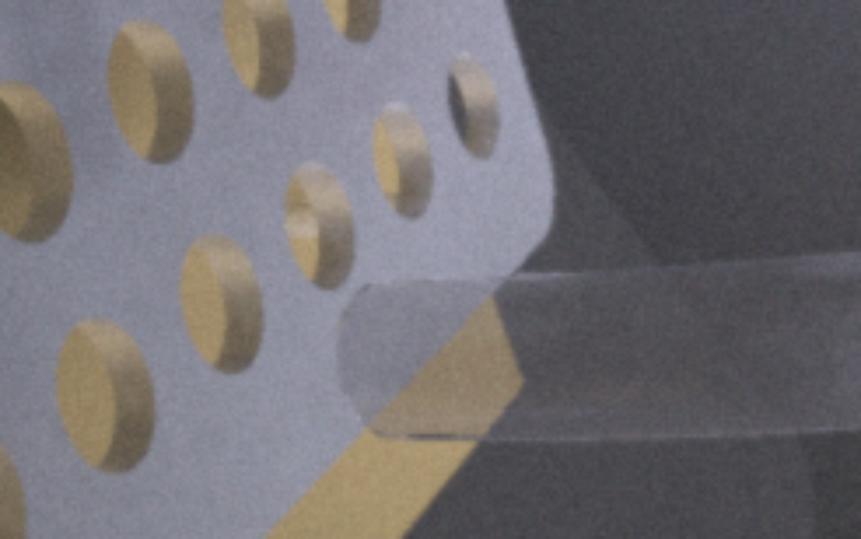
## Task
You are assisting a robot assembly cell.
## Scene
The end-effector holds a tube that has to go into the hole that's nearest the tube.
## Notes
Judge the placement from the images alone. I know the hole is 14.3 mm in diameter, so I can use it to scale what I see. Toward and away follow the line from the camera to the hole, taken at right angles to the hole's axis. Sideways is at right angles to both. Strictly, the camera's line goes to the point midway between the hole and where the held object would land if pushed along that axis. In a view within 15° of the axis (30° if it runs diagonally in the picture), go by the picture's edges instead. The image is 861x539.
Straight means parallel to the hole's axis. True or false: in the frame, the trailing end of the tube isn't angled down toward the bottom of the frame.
False

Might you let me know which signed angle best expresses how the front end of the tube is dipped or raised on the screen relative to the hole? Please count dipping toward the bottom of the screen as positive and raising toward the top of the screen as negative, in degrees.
-3.4°

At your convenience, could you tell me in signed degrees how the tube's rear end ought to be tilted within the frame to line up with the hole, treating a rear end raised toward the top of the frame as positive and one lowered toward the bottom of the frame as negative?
+3.4°

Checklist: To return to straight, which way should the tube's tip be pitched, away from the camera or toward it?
The tip should be pitched 4.7° toward the camera.

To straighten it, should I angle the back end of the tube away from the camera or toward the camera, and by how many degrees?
Away from the camera, 4.7 degrees

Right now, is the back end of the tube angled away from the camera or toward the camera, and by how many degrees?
Toward the camera, 4.7 degrees

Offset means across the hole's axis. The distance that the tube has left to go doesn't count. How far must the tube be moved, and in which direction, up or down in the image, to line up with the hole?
1.8 mm down

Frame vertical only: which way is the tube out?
Toward the top

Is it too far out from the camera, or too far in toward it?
Too far out from the camera, 3.4 mm.

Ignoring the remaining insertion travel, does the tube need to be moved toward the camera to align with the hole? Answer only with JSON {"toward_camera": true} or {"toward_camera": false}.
{"toward_camera": true}
